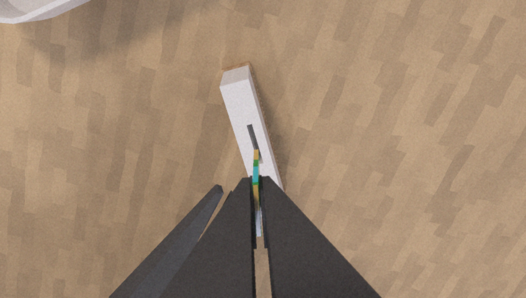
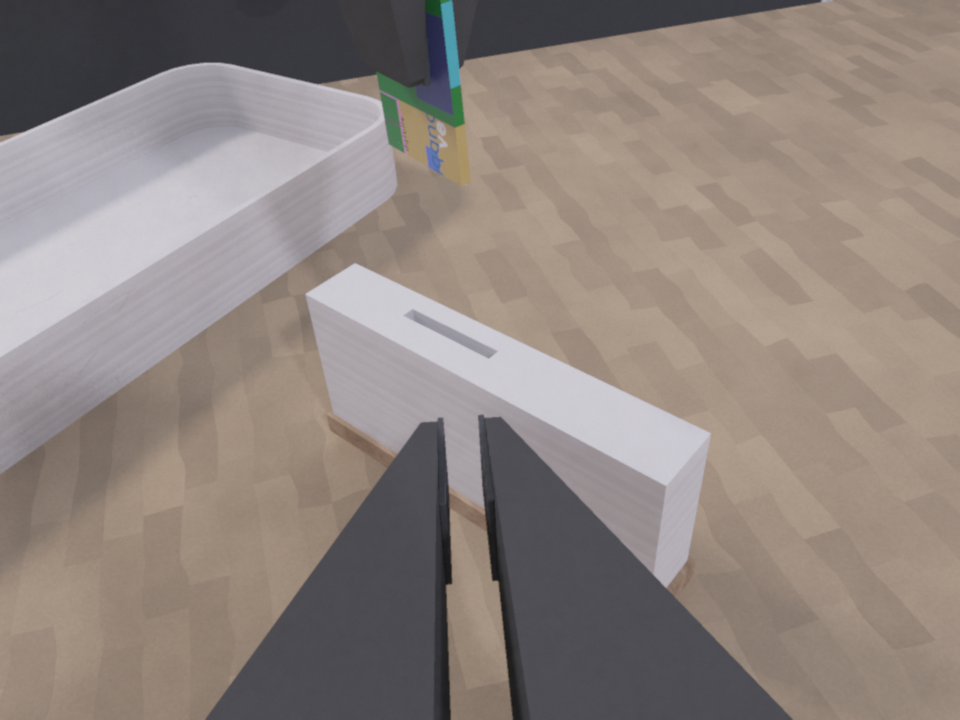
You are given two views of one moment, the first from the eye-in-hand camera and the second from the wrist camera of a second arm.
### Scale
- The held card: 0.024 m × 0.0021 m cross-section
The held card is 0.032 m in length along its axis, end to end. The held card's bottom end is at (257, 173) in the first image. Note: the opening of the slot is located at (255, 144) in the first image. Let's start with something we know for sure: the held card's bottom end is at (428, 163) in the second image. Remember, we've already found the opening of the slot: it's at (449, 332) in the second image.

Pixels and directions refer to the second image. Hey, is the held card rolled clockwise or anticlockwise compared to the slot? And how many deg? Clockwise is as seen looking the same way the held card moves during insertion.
clockwise, 12.0°

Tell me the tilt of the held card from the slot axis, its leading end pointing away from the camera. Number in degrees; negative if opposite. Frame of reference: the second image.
0.3

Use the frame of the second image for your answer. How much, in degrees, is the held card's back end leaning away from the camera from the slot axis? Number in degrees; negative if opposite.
-0.3

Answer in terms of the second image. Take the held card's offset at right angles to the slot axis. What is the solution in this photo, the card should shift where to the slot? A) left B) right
B

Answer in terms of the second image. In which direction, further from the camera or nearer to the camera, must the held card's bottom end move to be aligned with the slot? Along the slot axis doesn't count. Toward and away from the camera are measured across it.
nearer

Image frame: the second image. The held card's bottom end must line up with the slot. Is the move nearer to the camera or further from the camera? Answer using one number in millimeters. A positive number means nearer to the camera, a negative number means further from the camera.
2.0

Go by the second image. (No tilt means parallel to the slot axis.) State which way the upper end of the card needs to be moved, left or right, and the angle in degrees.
Right, 2.0 degrees

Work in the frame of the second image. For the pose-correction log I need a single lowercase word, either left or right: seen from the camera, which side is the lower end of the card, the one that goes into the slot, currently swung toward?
right
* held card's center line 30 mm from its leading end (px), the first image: (257, 208)
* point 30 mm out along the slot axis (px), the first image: (256, 168)
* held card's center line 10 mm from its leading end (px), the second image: (420, 112)
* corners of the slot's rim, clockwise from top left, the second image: (402, 315), (412, 308), (498, 351), (488, 358)
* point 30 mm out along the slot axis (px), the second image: (437, 211)
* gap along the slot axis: 39.2 mm
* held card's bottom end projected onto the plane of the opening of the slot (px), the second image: (444, 327)
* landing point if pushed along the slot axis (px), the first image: (255, 141)

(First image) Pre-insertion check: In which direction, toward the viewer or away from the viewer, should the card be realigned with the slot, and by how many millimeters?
Away from the viewer, 2.2 mm

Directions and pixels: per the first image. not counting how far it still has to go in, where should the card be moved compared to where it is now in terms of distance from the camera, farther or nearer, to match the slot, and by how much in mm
farther, 2.2 mm

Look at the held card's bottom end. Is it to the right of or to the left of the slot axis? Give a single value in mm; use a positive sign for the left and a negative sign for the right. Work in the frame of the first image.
-0.4

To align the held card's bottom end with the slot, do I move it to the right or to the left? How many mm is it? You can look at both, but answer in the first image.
left, 0.4 mm
